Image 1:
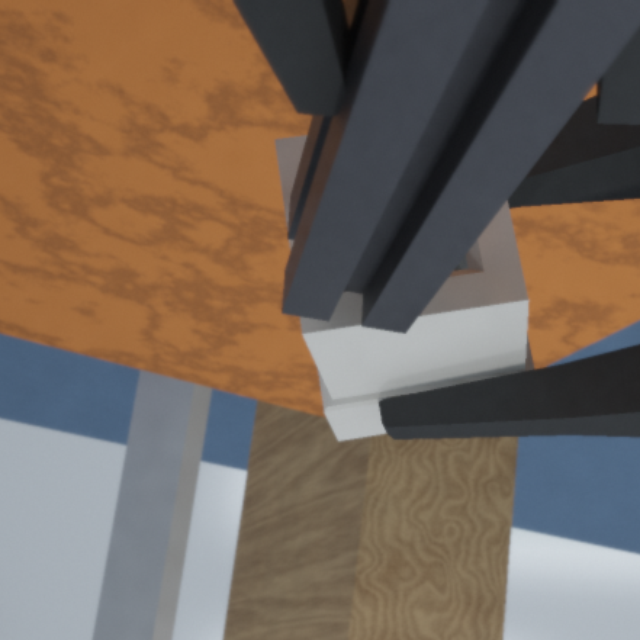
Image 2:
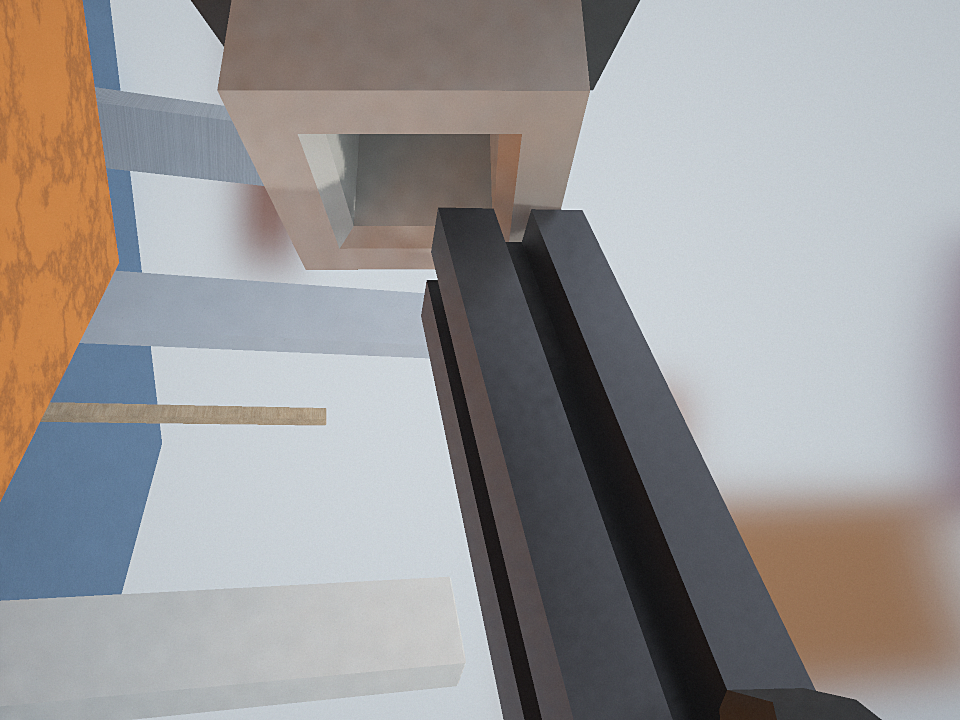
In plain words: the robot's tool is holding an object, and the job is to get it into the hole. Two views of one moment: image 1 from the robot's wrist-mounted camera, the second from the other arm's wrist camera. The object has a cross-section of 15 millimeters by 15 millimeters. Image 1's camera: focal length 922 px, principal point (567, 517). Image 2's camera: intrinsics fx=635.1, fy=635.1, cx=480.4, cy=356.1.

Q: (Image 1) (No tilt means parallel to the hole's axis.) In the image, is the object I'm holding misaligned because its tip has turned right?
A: No
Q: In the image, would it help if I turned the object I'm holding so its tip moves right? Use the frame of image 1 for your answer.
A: Yes
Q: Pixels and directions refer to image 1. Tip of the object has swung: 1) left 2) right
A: 1
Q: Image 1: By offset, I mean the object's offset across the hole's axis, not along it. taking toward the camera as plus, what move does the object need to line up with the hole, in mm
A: -7.6 mm
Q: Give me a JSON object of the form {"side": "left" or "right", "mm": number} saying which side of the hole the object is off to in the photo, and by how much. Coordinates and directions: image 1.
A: {"side": "left", "mm": 7.6}
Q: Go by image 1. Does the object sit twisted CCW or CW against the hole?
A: It sits twisted 11° CW.
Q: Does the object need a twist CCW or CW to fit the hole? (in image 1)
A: It needs an 11° twist CCW.
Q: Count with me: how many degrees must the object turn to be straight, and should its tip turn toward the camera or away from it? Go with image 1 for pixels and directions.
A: 12 degrees, toward the camera.
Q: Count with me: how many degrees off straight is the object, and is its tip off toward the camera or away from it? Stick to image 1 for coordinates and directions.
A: 12 degrees, away from the camera.
